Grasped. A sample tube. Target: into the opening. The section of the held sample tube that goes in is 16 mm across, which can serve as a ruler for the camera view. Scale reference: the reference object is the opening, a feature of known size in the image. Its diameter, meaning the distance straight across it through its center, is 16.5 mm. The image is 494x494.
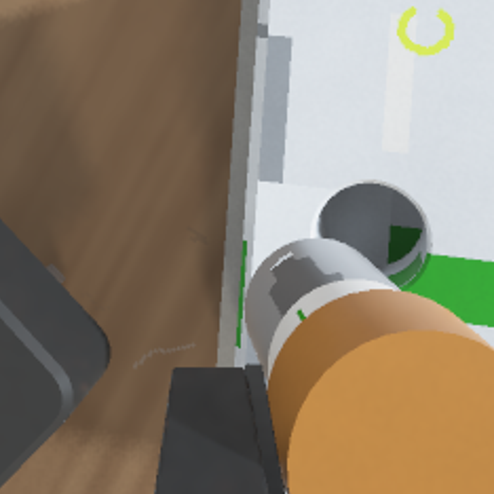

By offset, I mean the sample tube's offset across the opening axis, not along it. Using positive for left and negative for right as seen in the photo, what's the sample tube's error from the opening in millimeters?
+5 mm
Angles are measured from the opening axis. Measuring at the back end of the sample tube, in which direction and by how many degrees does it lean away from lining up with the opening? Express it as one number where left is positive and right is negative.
-14°
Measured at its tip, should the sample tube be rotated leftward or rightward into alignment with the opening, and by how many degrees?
Rightward, 14°
